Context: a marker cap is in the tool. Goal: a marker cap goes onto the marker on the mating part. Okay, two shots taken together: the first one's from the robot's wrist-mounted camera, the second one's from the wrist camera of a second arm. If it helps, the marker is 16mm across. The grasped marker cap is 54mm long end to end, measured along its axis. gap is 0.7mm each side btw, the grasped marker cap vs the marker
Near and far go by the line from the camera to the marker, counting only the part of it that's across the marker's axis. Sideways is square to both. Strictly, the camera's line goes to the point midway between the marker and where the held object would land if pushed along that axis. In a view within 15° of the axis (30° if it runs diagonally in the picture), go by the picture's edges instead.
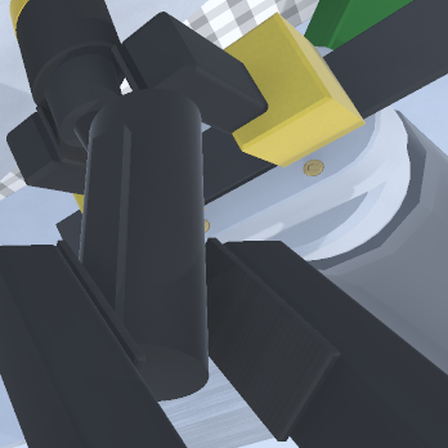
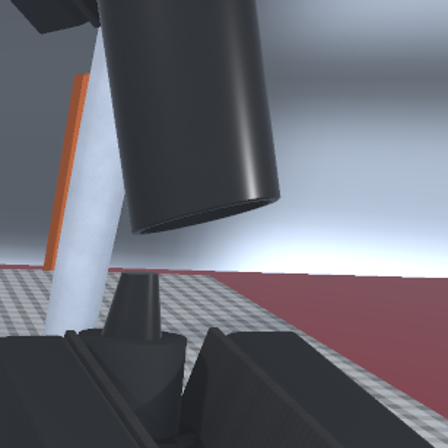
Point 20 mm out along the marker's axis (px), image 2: (160, 120)

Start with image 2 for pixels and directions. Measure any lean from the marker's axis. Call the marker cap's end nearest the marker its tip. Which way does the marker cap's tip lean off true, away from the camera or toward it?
Toward

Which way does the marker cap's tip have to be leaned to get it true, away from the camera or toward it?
Away
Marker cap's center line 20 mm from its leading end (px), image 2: (183, 81)

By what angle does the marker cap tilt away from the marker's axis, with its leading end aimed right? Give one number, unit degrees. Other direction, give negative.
15

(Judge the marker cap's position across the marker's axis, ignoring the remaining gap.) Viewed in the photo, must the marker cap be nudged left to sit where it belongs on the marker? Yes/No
Yes

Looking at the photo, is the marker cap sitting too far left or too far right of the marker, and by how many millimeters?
Too far right, 7.0 mm
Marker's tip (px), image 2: (139, 272)
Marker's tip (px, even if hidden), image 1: (102, 153)

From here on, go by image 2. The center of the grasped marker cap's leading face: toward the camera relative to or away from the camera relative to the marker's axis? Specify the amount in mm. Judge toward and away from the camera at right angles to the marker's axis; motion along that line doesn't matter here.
12.4 mm away

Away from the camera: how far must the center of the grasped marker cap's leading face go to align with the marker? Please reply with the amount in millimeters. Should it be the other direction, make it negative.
-12.4
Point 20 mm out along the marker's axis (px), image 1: (125, 227)
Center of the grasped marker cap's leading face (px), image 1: (143, 128)
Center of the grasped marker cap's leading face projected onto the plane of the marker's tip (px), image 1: (133, 102)
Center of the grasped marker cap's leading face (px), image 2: (202, 218)
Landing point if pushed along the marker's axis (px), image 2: (194, 266)
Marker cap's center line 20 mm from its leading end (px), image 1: (141, 207)
